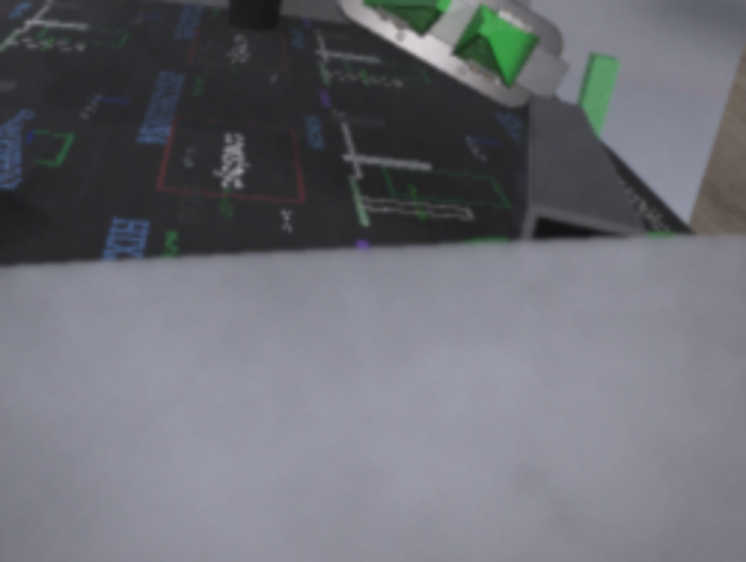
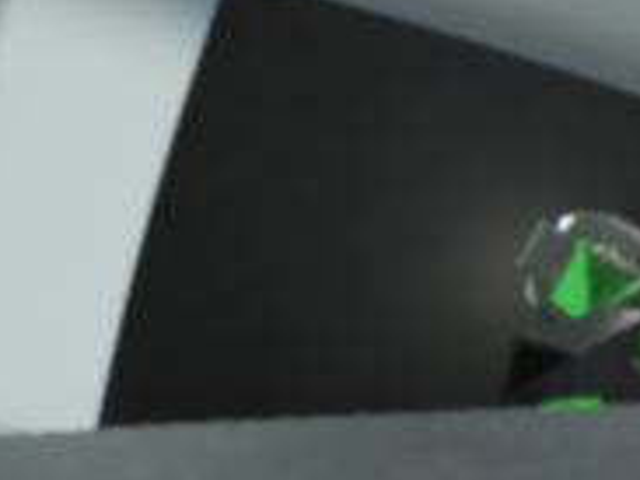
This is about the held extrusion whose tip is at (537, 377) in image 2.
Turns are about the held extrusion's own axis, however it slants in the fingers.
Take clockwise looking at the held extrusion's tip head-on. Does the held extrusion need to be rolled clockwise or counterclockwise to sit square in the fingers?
clockwise

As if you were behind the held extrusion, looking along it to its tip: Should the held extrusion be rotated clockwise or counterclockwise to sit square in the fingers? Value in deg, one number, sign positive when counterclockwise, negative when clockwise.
15.9

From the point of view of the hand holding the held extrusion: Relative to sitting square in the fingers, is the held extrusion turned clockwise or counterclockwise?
clockwise

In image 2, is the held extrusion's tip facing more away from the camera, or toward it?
toward
